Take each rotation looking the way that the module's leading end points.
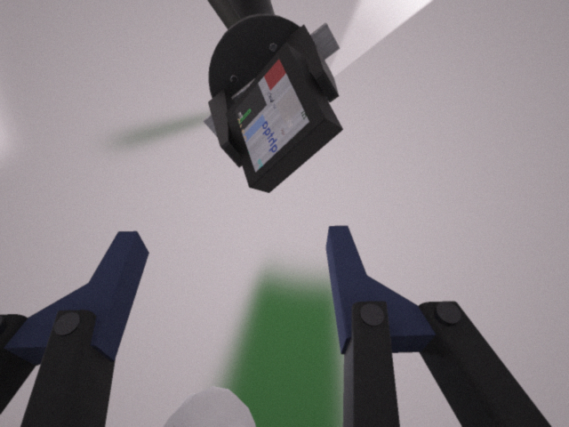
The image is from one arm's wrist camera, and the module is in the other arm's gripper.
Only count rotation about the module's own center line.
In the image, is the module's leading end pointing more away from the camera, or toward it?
Toward
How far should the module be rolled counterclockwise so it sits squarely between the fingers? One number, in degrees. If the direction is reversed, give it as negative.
+17
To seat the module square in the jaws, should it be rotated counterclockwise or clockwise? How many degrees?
Counterclockwise, 17 deg
